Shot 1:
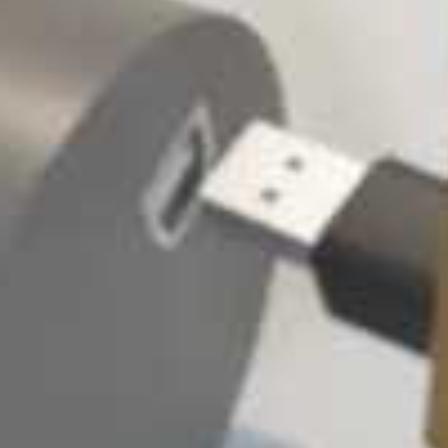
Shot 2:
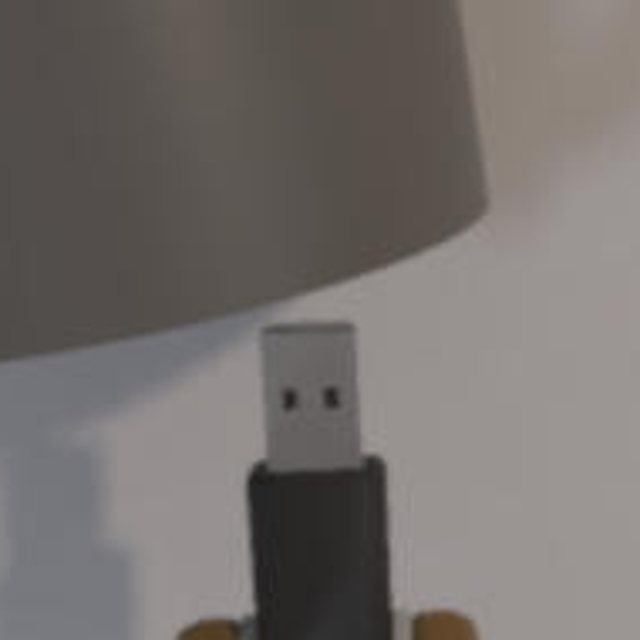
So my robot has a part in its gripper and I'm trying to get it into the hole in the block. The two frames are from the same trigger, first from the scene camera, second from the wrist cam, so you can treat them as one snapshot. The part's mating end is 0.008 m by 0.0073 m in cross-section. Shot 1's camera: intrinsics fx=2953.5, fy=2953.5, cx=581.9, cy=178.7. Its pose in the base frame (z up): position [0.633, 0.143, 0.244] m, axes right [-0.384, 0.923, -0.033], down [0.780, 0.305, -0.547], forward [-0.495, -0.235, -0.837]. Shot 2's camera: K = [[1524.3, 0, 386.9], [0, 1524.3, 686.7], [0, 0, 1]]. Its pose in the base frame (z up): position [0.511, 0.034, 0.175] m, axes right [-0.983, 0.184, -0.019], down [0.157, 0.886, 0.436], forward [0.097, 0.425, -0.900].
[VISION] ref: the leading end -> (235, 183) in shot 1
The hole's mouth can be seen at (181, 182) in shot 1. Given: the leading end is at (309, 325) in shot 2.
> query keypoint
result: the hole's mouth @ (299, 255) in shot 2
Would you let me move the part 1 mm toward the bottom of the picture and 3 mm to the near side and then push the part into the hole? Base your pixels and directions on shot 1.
No. That move goes the wrong way. Tilt the part's back end 4° toward the top of the picture and 10° to the far side, pivoting on its leading end. Move the part 1 mm toward the bottom of the picture and 3 mm to the far side. Then slide it straight in.
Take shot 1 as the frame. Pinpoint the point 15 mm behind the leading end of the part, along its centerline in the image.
(386, 248)
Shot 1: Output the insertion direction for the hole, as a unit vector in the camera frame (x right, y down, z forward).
[-0.92, -0.31, 0.24]
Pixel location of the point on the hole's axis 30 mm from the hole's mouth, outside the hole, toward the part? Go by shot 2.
(366, 576)
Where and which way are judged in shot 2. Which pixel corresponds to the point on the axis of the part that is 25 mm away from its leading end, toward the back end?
(324, 608)
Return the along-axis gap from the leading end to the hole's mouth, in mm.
5 mm
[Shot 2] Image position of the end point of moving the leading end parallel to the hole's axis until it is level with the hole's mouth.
(296, 261)
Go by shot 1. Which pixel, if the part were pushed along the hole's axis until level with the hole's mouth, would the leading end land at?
(175, 163)
